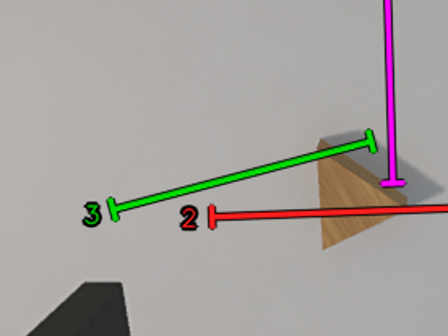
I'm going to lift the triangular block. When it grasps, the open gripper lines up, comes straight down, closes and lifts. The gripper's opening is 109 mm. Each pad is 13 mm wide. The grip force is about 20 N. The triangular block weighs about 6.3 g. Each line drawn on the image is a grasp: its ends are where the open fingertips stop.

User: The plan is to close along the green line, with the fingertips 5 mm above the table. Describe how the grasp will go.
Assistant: A finger catches its edge, and pushes it aside.
